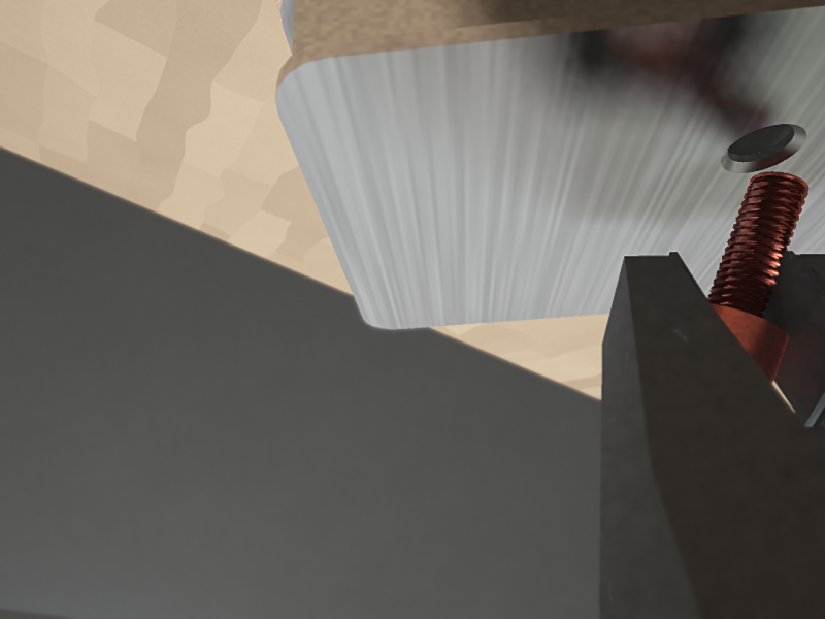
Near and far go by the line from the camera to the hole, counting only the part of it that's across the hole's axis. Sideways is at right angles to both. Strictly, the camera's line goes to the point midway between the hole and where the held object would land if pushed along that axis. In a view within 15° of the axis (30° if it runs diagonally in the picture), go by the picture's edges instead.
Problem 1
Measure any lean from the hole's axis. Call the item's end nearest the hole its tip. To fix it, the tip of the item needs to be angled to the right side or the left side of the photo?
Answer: It needs to be angled to the left side.
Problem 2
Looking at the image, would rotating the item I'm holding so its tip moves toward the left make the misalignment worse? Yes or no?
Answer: No
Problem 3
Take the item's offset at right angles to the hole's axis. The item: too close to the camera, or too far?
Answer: Too far
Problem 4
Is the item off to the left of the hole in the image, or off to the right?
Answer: It's off to the right.
